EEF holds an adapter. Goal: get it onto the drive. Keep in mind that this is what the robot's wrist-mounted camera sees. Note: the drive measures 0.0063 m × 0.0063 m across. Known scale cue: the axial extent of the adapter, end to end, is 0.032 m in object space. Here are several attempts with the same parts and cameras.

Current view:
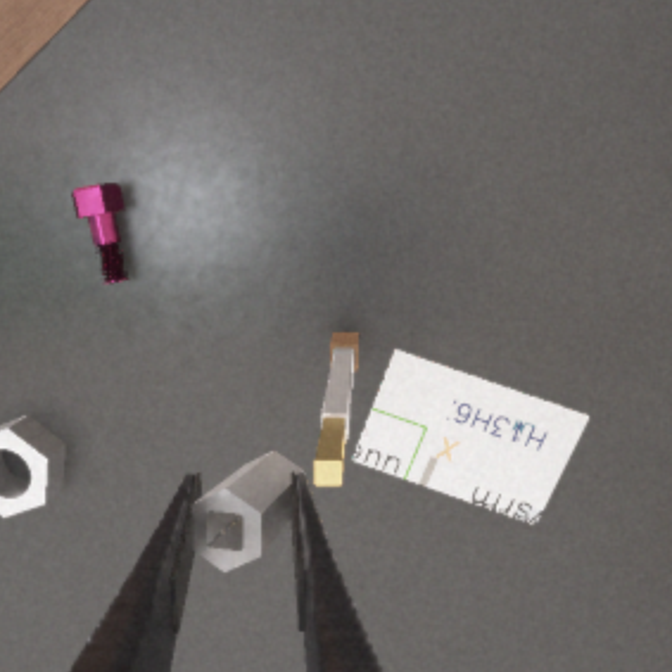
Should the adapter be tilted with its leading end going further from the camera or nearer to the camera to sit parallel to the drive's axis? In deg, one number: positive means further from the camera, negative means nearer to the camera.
-6
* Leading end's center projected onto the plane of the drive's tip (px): (280, 463)
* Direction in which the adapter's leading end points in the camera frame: [0.28, -0.13, 0.95]
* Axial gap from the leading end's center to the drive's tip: 12.2 mm

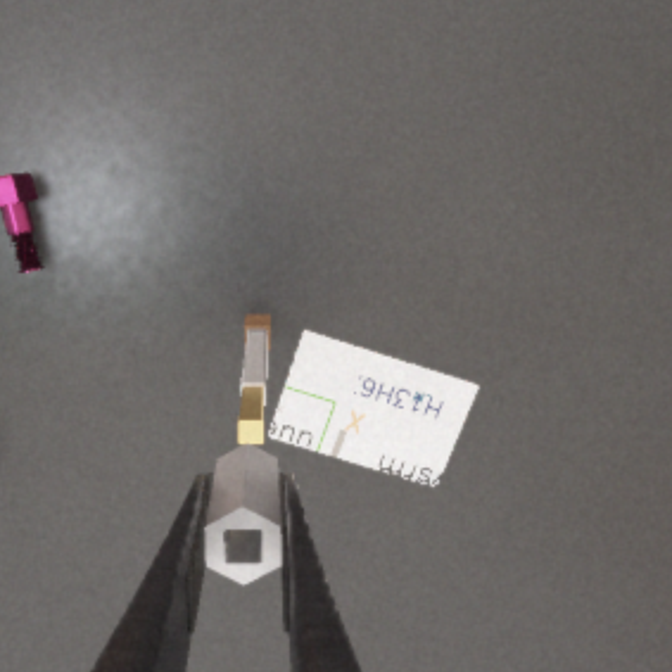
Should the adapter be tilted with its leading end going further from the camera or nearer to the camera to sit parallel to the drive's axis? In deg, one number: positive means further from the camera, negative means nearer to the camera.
0
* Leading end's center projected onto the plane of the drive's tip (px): (250, 432)
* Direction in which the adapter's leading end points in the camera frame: [0.00, -0.28, 0.96]
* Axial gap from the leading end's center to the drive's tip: 27.5 mm

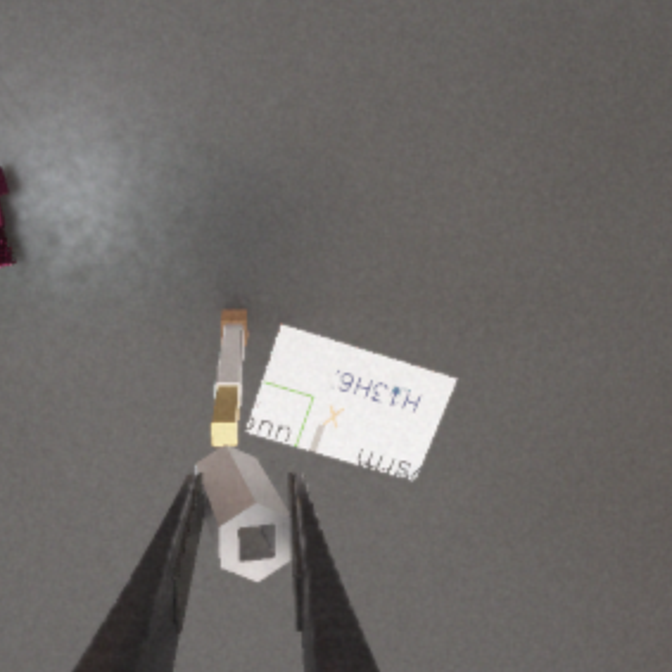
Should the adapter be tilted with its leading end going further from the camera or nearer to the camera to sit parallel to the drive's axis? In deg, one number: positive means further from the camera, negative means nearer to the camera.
-4
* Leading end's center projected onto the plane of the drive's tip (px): (229, 434)
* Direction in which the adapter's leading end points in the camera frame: [-0.22, -0.25, 0.94]
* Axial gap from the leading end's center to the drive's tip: 26.0 mm

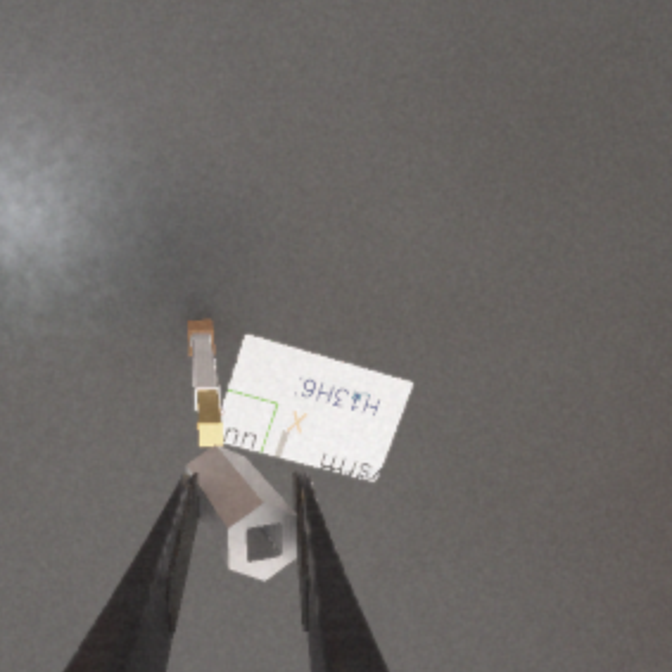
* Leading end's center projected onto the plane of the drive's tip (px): (210, 427)
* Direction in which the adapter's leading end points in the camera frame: [-0.33, -0.25, 0.91]
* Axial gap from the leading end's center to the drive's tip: 32.9 mm

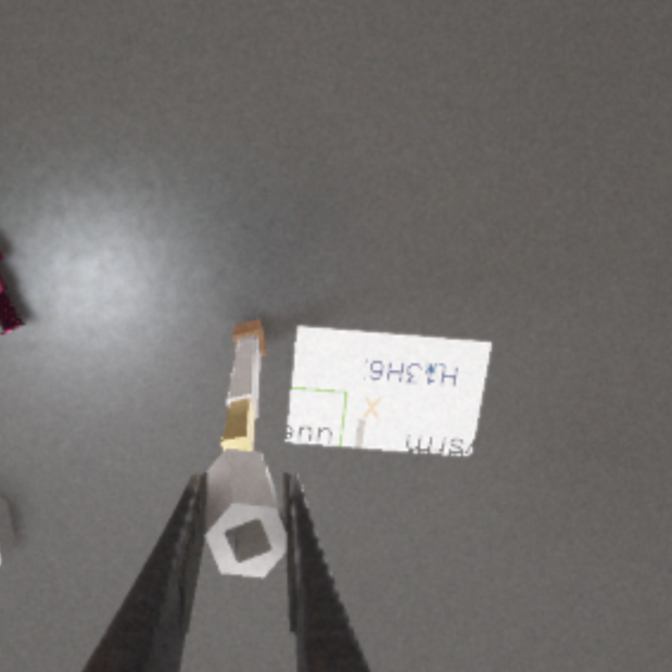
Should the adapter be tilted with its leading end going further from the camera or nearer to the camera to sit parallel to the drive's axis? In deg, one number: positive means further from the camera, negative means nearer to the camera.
-4
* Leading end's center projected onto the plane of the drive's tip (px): (241, 449)
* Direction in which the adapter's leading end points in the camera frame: [-0.09, -0.22, 0.97]
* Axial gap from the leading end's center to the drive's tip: 17.6 mm

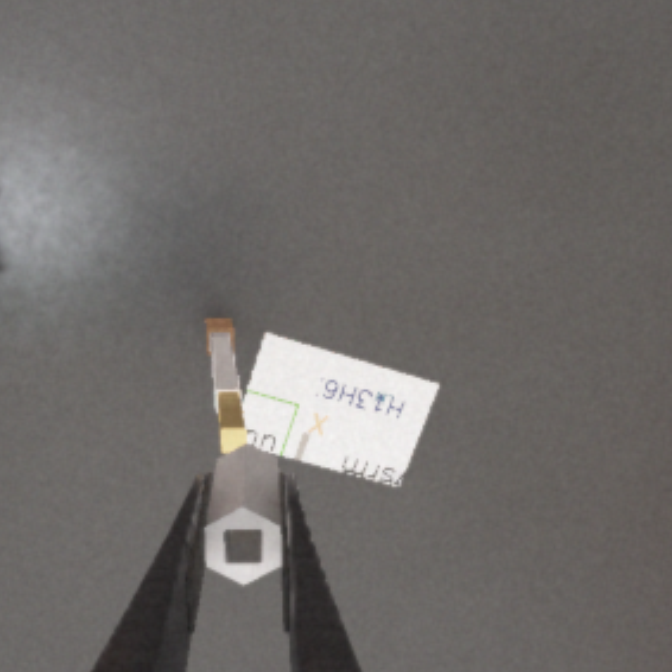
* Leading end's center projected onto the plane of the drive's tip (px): (242, 440)
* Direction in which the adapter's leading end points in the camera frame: [0.00, -0.28, 0.96]
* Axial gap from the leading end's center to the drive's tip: 21.8 mm

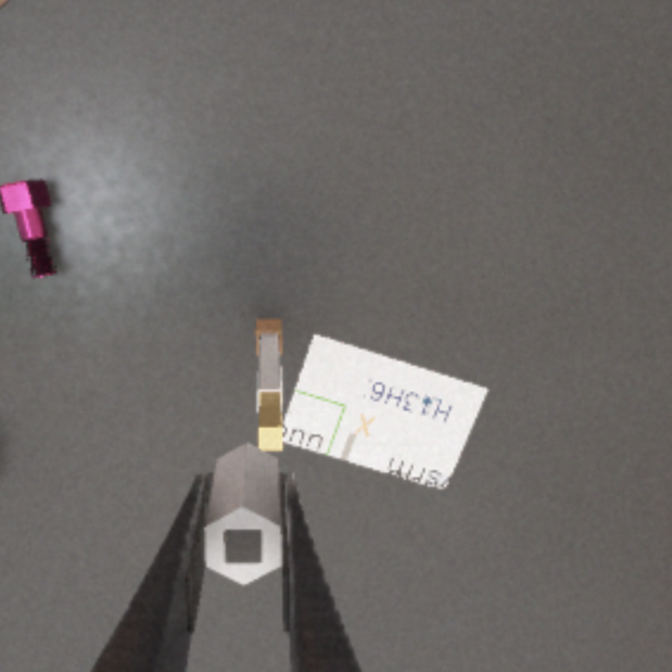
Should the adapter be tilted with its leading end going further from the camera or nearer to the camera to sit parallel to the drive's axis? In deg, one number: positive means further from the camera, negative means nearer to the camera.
0
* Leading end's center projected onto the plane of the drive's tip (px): (250, 429)
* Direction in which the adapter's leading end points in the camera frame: [0.00, -0.28, 0.96]
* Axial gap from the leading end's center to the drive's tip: 29.6 mm

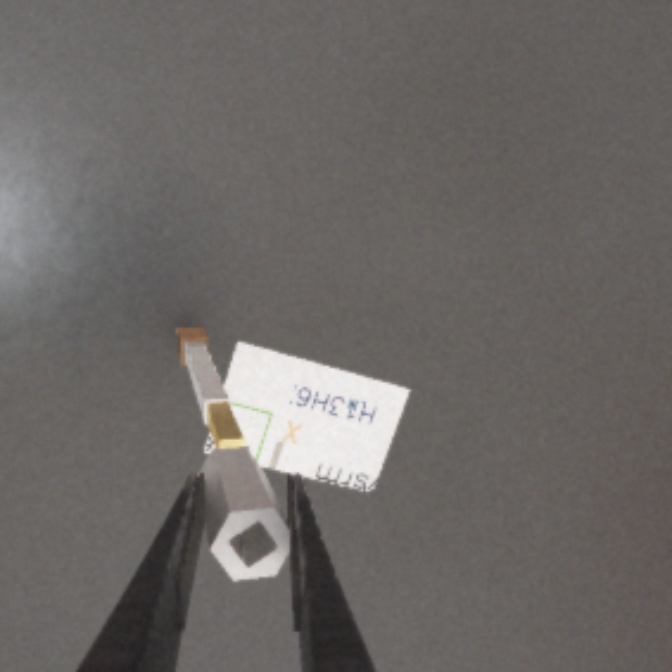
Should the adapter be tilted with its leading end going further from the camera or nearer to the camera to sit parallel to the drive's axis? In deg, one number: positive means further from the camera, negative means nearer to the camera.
0
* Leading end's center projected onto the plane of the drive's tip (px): (221, 449)
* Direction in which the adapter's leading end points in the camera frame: [-0.18, -0.26, 0.95]
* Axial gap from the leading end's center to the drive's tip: 17.1 mm
